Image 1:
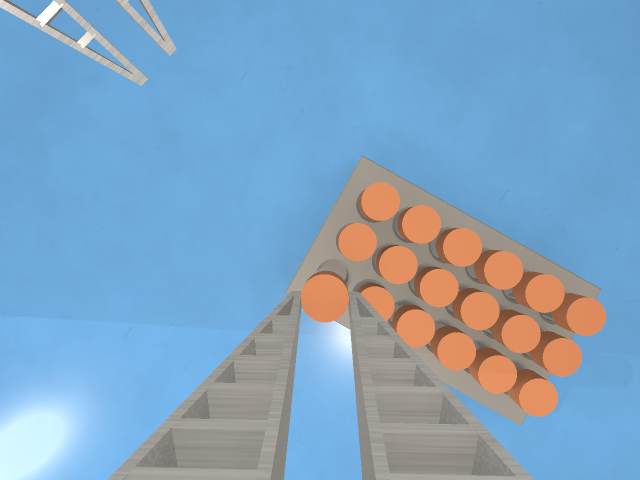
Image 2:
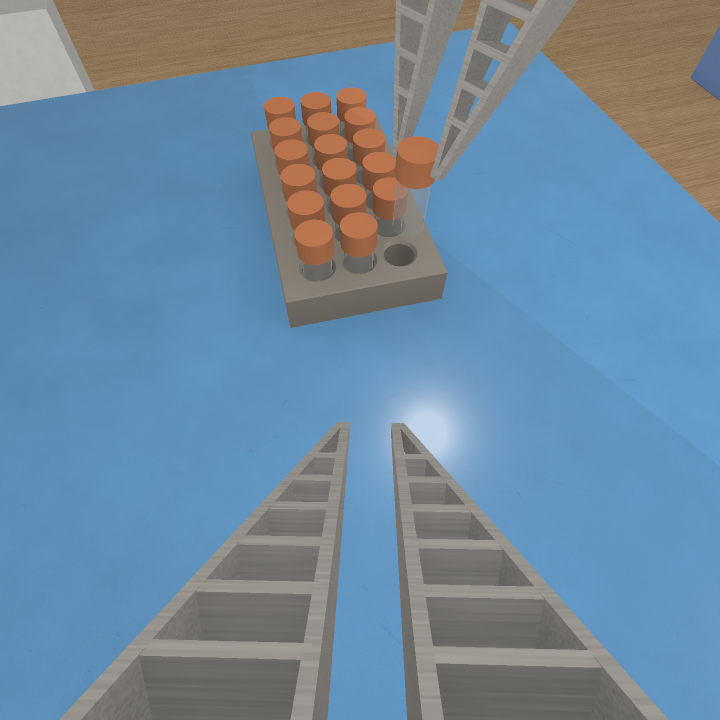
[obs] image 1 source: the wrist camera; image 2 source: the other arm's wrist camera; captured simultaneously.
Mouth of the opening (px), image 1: (333, 276)
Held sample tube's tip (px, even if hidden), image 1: (327, 282)
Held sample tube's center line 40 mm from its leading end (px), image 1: (325, 294)
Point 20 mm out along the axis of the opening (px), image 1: (334, 280)
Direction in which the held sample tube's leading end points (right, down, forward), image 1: [0.06, -0.02, 1.00]
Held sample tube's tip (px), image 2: (407, 226)
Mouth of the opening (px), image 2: (399, 252)
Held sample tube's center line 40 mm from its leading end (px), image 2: (416, 165)
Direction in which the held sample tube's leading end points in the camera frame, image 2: [-0.02, 0.51, 0.86]
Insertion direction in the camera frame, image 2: [0.00, 0.53, 0.85]
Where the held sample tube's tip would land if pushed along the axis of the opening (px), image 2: (404, 255)
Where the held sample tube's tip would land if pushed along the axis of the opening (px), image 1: (327, 277)

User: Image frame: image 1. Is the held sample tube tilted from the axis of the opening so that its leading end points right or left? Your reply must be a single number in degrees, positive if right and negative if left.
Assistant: 2

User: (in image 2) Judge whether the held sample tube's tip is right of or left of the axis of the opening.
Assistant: Right

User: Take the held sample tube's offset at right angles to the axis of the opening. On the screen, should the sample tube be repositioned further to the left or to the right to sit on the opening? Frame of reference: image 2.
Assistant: It should be repositioned further to the left.
